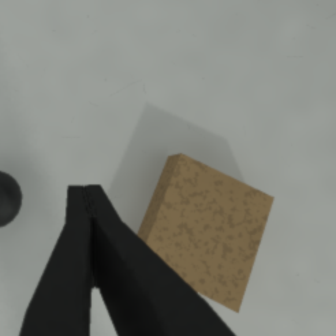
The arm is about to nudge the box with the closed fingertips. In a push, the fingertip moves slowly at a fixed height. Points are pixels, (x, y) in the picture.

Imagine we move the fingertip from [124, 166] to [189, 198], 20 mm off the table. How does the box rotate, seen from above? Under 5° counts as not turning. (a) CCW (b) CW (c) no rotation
b
